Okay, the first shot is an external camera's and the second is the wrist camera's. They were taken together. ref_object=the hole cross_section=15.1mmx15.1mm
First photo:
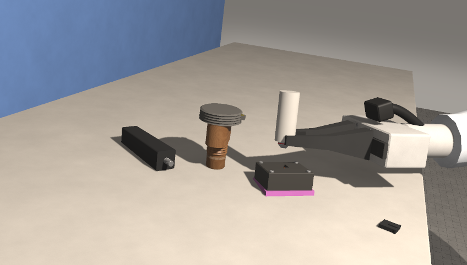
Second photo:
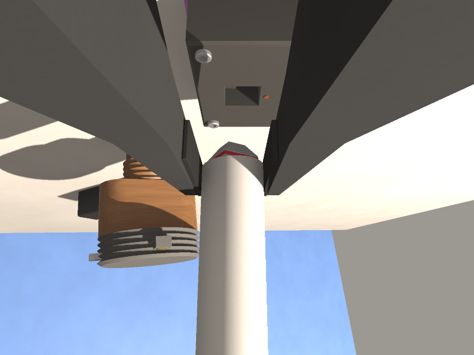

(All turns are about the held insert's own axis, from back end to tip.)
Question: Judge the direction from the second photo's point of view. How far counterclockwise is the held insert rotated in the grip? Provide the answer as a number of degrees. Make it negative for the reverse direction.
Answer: -31

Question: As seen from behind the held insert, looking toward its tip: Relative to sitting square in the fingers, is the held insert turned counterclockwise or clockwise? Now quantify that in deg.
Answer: 31 degrees clockwise

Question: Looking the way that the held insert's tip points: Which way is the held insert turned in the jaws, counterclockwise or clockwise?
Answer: Clockwise

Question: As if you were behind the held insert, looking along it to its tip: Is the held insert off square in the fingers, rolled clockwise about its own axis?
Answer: Yes

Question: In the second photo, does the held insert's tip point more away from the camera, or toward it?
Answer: Away
